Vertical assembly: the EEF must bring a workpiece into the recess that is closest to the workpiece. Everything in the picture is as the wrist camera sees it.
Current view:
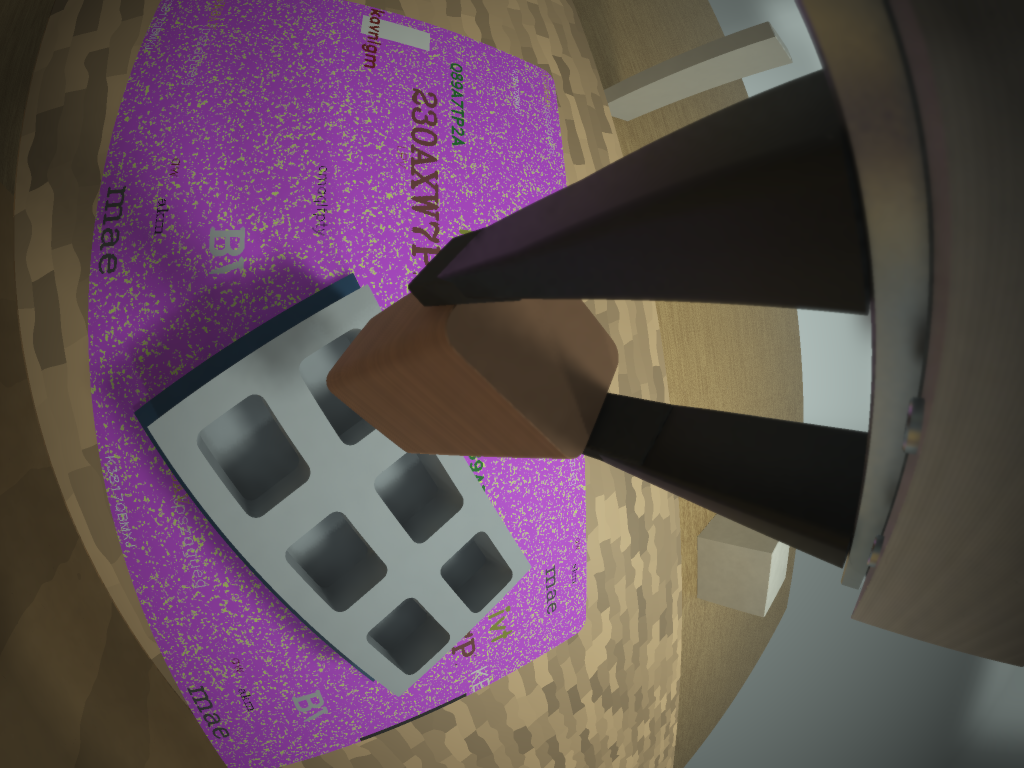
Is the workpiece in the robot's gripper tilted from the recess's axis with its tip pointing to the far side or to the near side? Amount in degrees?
near side, 1°
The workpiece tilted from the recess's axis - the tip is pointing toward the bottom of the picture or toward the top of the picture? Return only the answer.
down
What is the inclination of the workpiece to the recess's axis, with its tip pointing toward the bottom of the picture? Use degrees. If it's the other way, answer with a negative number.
7
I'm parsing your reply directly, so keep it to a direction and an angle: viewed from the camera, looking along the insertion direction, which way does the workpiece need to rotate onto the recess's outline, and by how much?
clockwise 18°
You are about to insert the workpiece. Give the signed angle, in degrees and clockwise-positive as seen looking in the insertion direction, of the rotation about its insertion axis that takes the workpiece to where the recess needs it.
+18°
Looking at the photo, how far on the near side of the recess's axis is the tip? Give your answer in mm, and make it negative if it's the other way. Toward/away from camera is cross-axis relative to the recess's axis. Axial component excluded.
-3
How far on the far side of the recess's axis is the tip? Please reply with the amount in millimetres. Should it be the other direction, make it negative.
3
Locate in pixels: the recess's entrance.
(352, 386)
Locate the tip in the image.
(394, 384)
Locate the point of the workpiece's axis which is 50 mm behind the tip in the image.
(464, 366)
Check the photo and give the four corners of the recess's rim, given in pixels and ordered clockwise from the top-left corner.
(294, 365), (360, 323), (406, 406), (347, 450)
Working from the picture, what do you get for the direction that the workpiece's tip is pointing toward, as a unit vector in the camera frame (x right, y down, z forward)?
[-0.65, 0.11, 0.76]
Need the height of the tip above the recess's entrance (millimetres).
47 mm
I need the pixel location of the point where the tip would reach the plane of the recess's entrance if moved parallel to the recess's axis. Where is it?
(358, 383)
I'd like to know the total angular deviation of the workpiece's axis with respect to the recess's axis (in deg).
8°
